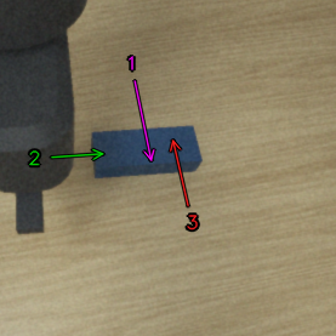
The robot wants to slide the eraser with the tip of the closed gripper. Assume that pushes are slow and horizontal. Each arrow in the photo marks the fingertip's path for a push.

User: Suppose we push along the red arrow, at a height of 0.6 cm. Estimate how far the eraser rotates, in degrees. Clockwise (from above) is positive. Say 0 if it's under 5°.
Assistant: -46
